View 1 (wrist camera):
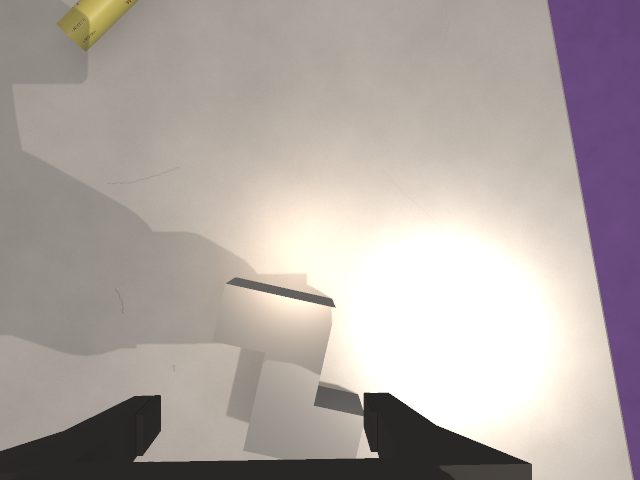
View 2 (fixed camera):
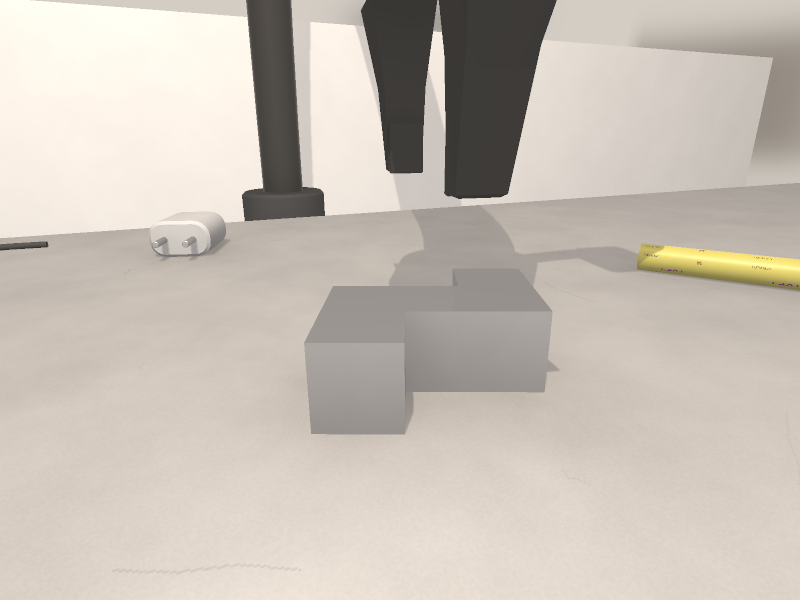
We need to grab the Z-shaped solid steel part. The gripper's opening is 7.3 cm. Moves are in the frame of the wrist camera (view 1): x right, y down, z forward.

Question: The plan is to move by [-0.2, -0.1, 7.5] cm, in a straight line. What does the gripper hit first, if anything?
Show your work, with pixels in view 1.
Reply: Path of the gripper's tip: [263, 411] to [276, 354]
Height above the table: 6.5 cm to -1.0 cm
After 6.6 cm, a finger hits the table at [351, 346].
Answer: The table

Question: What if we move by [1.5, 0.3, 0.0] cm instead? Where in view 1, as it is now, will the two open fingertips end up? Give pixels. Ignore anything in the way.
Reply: [204, 421] and [405, 418]

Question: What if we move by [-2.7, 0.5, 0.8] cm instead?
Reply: [97, 417] and [291, 414]

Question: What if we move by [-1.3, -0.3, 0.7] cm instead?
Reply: [133, 397] and [328, 395]

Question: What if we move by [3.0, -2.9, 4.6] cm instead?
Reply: [261, 311] and [418, 310]

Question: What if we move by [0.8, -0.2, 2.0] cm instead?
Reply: [199, 388] and [378, 385]
